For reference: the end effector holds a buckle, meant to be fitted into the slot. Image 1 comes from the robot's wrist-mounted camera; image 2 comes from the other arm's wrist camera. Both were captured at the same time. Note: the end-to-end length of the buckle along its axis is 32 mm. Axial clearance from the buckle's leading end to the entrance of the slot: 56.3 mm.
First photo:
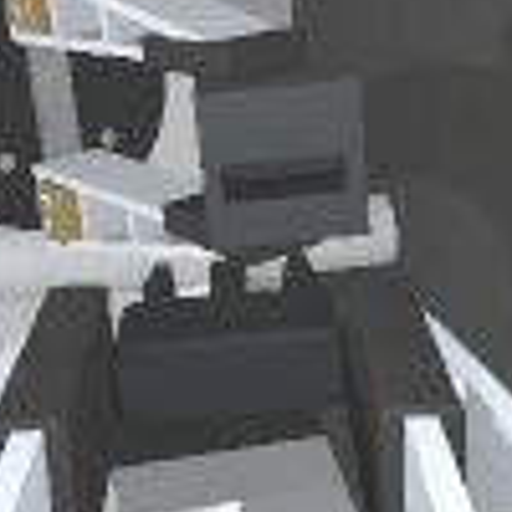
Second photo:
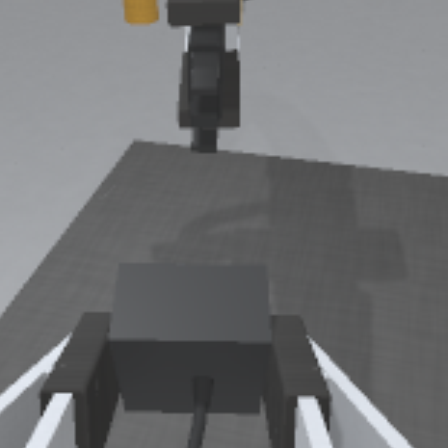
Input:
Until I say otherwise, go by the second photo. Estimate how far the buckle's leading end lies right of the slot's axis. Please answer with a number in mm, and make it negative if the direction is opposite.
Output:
-1.2
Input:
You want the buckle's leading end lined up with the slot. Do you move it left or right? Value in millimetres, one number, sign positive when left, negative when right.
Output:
-1.2
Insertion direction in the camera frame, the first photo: [0.03, -0.30, 0.95]
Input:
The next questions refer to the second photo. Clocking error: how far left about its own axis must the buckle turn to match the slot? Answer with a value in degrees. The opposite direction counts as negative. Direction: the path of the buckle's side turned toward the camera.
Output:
0
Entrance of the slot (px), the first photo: (284, 178)
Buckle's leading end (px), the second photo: (204, 121)
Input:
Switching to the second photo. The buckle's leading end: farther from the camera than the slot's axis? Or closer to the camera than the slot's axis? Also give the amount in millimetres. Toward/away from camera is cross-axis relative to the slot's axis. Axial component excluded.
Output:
Closer, 10.5 mm
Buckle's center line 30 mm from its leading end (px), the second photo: (206, 61)
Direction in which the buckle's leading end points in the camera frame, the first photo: [0.04, -0.31, 0.95]
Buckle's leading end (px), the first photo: (230, 280)
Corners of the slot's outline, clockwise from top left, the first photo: (219, 165), (346, 152), (349, 191), (223, 204)
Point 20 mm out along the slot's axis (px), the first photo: (289, 208)
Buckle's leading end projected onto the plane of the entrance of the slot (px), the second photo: (199, 279)
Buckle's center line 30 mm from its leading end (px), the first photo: (229, 371)
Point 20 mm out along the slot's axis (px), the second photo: (205, 243)
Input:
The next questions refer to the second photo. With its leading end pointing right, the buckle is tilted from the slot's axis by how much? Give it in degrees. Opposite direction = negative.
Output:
0
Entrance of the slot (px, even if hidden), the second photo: (204, 306)
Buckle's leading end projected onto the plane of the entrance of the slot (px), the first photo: (231, 178)
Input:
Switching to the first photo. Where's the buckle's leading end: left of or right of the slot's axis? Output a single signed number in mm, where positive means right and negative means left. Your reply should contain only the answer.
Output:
-10.5
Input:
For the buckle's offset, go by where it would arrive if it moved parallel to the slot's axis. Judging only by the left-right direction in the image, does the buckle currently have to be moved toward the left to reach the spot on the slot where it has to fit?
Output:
No
